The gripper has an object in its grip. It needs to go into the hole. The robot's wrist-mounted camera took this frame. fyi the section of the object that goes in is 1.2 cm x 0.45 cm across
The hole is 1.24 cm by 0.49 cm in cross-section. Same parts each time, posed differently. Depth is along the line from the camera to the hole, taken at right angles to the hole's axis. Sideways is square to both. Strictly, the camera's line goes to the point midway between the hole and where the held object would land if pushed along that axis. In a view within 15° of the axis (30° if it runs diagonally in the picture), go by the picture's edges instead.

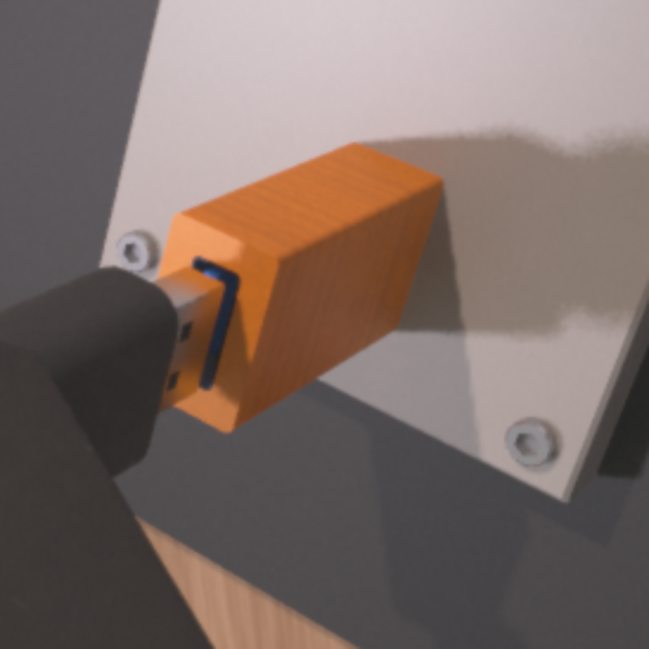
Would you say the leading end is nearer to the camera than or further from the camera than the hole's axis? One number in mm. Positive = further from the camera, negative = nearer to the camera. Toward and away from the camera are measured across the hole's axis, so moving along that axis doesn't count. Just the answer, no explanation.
0.0
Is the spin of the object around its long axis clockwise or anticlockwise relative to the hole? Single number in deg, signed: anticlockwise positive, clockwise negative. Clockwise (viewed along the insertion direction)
0
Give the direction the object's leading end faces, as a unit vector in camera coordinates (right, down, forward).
[0.65, -0.24, 0.72]
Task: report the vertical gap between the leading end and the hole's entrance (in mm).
2.0

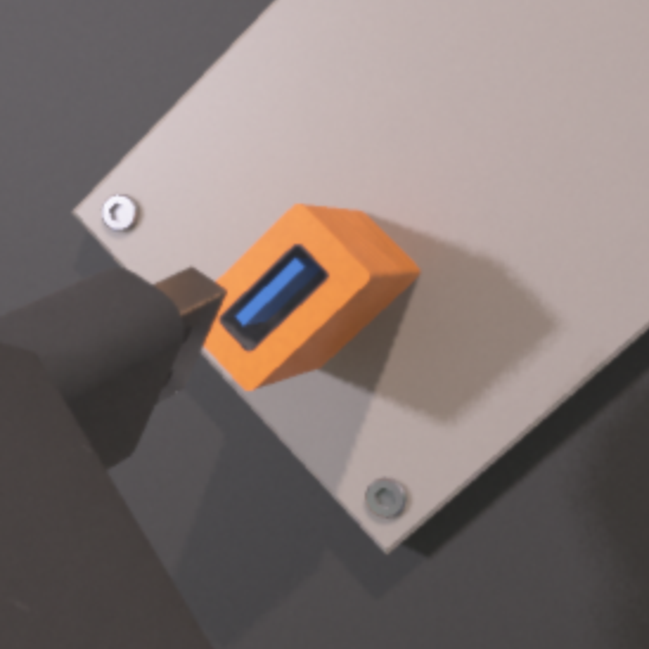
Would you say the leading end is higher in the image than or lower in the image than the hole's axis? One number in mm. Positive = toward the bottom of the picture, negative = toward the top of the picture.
2.0
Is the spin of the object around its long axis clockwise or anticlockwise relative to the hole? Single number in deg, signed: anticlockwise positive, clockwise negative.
15
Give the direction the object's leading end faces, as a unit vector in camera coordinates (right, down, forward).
[0.64, -0.25, 0.73]
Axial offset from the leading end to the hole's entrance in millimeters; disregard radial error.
Can't tell exactly when looking along the axis: probably 24 to 43 mm. A look from the side would help.

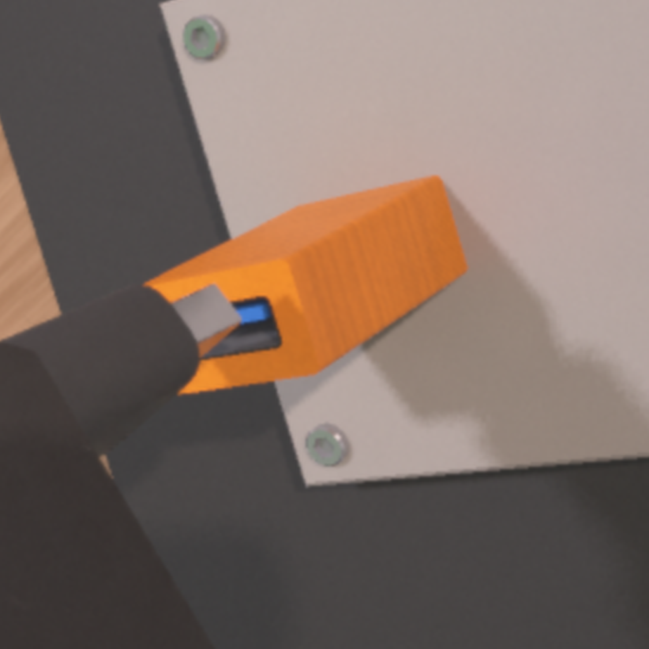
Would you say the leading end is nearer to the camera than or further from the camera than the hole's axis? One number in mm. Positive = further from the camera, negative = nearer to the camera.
-2.7
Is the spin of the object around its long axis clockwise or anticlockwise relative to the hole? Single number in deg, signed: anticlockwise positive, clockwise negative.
26
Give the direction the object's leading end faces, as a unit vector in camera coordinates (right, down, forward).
[0.65, -0.23, 0.73]
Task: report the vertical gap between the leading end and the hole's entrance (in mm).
8.4

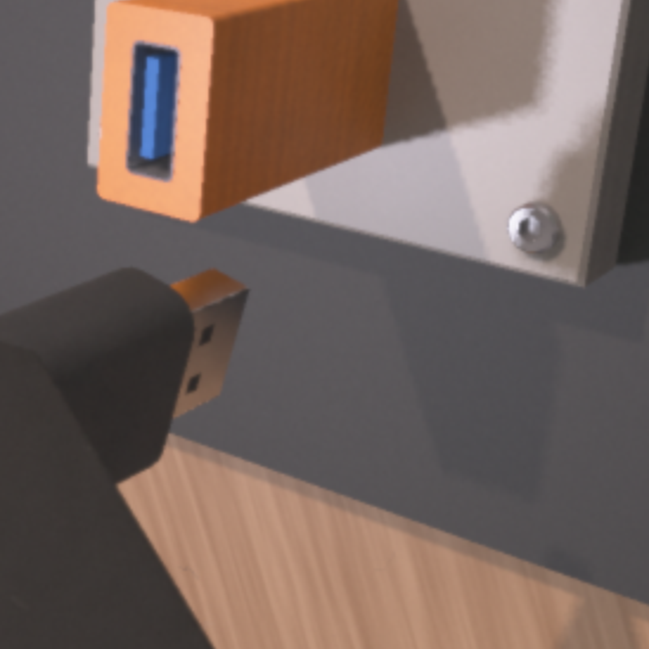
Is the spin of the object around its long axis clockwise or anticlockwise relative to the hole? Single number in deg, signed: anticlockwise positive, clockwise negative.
-12
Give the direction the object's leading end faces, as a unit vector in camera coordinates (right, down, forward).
[0.70, -0.24, 0.67]
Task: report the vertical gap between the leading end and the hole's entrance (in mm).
0.3

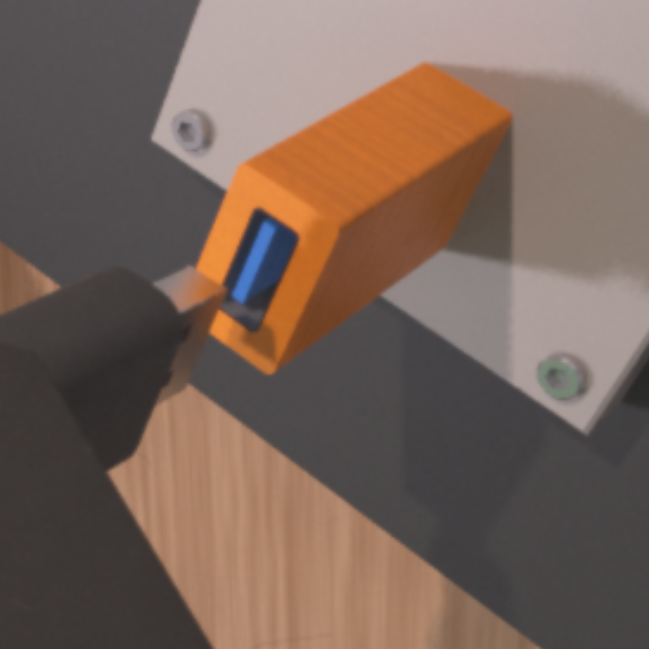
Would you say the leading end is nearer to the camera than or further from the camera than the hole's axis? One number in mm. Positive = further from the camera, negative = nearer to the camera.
4.0
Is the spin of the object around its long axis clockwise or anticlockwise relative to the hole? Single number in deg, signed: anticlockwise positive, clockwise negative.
3
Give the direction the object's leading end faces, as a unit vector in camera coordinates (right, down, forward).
[0.64, -0.25, 0.73]
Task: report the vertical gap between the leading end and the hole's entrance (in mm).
8.1
